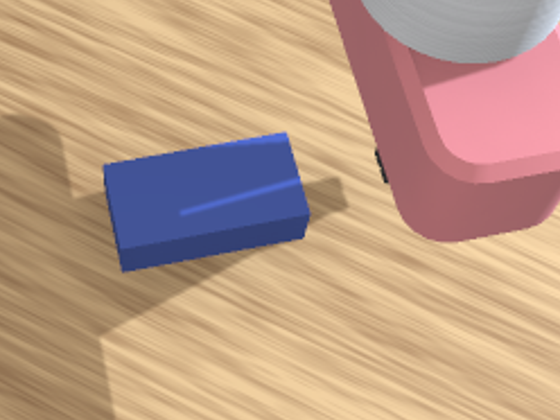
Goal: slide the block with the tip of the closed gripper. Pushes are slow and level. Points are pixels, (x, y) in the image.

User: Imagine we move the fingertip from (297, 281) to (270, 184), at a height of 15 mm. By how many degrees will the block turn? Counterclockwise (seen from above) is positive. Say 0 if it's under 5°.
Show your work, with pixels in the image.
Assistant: In the image, it goes mostly up.
The center of mass is at (204, 202).
The push's line passes right of the center of mass.
Pushing up, right of the center of mass, turns it counterclockwise.
Answer: 32
